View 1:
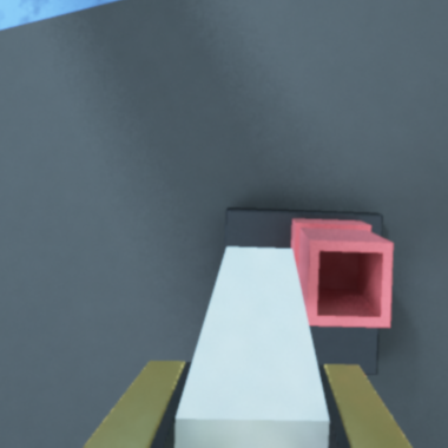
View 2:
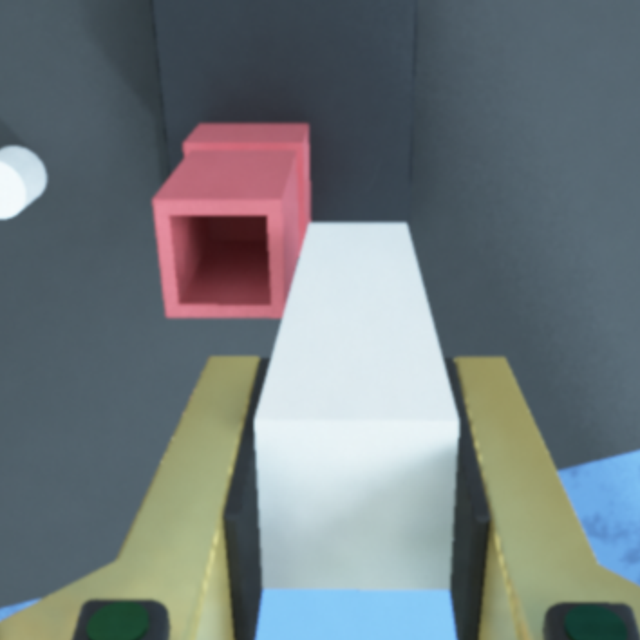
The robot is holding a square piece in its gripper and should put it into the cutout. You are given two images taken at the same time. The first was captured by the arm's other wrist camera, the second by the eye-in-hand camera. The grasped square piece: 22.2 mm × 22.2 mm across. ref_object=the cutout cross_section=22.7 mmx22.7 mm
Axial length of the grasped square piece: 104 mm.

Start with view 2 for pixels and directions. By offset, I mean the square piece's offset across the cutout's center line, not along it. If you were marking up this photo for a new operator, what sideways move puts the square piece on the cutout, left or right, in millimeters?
Left, 32 mm

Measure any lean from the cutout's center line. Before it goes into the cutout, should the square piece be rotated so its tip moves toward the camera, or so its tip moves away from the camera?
It should be rotated so its tip moves toward the camera.
